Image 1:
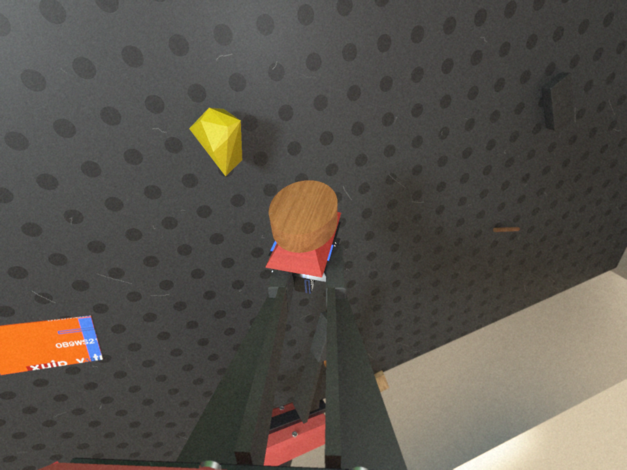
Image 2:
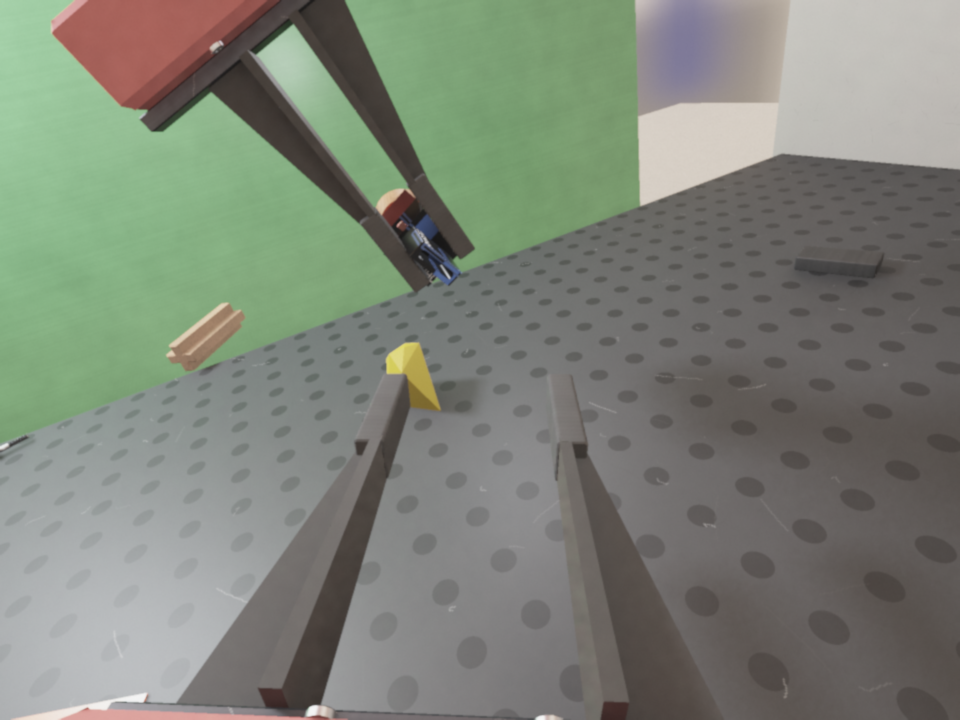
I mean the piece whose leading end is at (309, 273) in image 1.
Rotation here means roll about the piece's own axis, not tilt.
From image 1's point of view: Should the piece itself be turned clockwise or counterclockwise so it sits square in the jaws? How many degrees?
Counterclockwise, 12°
